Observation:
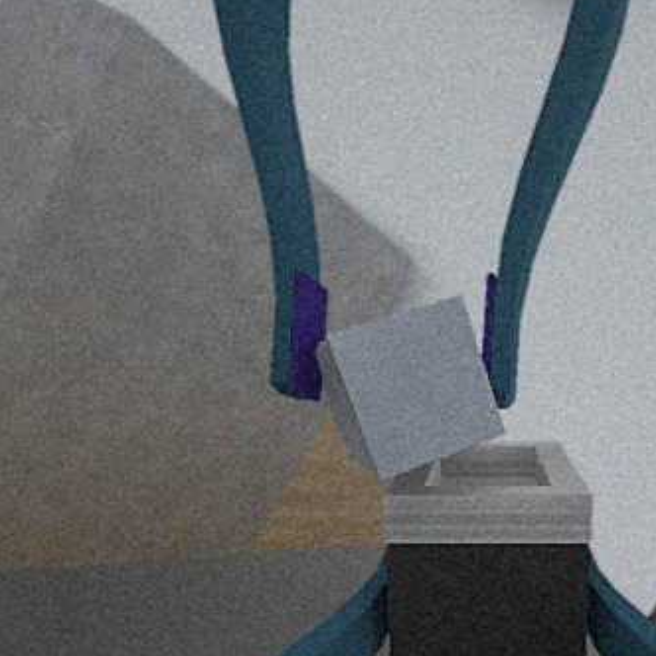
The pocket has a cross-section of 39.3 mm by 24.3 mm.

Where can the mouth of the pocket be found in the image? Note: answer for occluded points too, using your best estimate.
[488, 463]
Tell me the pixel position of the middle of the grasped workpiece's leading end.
[419, 449]
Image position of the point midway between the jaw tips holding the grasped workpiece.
[394, 401]
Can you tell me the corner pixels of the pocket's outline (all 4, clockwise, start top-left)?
[440, 446], [535, 446], [551, 485], [424, 485]
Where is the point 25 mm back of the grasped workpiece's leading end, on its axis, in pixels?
[376, 328]
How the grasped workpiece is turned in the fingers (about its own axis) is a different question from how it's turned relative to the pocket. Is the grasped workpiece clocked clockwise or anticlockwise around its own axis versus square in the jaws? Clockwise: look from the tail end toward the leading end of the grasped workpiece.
Anticlockwise
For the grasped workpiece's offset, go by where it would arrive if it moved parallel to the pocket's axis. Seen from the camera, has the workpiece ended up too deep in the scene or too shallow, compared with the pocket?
Too shallow
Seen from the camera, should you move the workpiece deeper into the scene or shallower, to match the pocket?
Deeper
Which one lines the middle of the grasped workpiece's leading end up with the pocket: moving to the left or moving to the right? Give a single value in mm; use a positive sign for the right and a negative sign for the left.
14.6
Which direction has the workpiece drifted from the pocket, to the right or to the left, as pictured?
It has drifted to the left.
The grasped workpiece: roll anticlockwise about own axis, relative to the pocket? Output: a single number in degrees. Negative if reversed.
21.4
